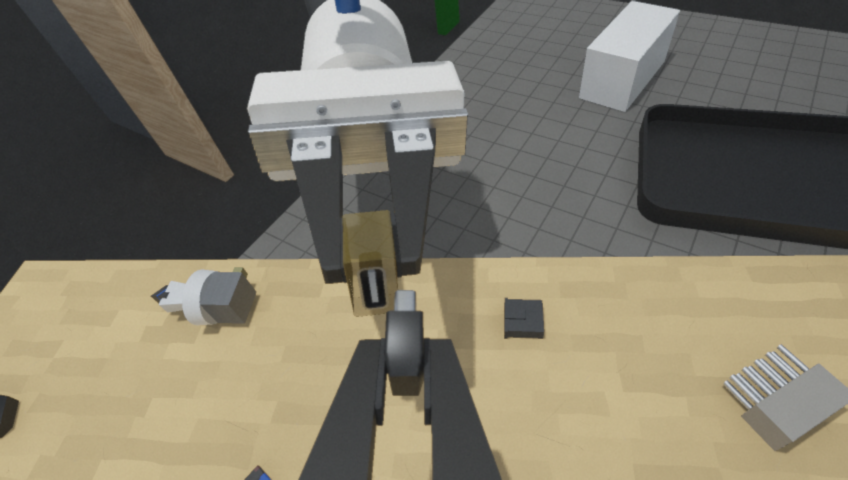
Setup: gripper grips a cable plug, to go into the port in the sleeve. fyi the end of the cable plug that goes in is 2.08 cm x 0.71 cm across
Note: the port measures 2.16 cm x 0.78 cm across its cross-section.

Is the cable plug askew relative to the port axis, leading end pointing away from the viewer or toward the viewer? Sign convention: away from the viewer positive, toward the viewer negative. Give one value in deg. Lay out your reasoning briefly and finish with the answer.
If it were straight, the cable plug would be seen about 53° from end-on
It's seen about 61° from end-on
Its tail end leans 61 - 53 = 8° away from the viewer, so its leading end points toward the viewer
Final answer: -8

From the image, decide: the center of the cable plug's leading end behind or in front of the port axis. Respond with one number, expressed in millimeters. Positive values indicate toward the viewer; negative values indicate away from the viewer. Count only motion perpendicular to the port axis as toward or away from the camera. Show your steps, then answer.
Leading end at [406, 305], port at [373, 289]
Gap along the axis ≈ 8.0 mm
Pushed straight in, it lands at [404, 287]
Its miss has a component of 1.1 px away from the viewer
Scale that way ≈ 1.78 px/mm
Offset = 1.1 / 1.78 = 0.6 mm
Final answer: -0.6

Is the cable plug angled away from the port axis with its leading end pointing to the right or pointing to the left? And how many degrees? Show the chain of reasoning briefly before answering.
Leading end at [406, 305]
20 mm back along its center line: [405, 360]
If it were straight, that would be at [413, 356]
The difference has a component of 7.9 px to the left
At about 3.17 px/mm, that's 7.9 / 3.17 = 2.5 mm
Its tail end leans asin(2.5 / 20) = 7° that way, so its leading end points to the right
Final answer: right, 7 deg
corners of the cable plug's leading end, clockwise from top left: [394, 289], [416, 289], [417, 319], [397, 319]
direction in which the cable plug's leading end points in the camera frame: [-0.01, -0.80, 0.59]
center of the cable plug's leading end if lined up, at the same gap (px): [374, 307]
